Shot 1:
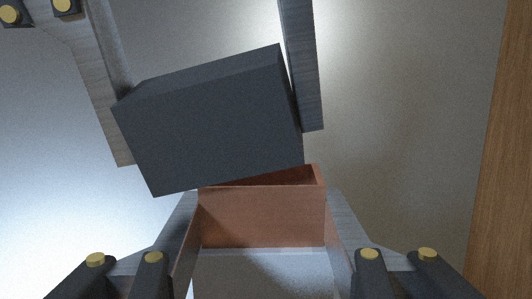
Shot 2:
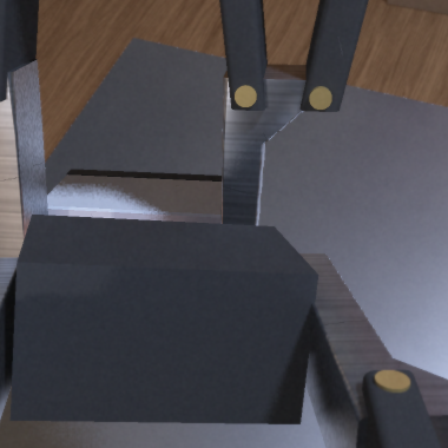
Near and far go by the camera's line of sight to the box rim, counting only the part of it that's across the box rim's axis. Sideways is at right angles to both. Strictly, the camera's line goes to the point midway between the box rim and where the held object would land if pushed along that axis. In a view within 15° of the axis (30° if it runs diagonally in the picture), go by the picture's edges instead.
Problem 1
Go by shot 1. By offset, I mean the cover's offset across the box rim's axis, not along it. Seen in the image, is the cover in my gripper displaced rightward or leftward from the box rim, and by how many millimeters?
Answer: Leftward, 10 mm
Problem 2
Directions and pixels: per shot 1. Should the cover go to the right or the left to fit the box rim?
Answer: It should go to the right.
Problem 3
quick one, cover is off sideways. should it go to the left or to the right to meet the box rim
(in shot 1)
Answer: to the right
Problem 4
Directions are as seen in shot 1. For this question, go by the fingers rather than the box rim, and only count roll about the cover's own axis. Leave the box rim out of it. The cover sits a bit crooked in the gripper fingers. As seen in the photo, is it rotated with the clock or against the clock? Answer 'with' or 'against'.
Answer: with
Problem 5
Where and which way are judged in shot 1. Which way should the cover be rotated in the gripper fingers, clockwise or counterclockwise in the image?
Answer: Counterclockwise
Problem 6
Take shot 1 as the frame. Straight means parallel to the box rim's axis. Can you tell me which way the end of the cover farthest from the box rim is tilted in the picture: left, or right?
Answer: Left
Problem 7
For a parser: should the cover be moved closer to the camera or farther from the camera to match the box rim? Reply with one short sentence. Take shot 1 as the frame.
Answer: It should be moved farther from the camera.
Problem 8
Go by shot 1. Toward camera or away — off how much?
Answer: 12 mm toward the camera.
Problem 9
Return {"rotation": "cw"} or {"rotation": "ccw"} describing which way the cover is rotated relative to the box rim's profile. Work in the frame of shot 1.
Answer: {"rotation": "cw"}
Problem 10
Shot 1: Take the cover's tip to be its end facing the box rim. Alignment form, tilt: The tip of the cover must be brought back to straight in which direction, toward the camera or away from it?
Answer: The tip must be brought back 6° toward the camera.
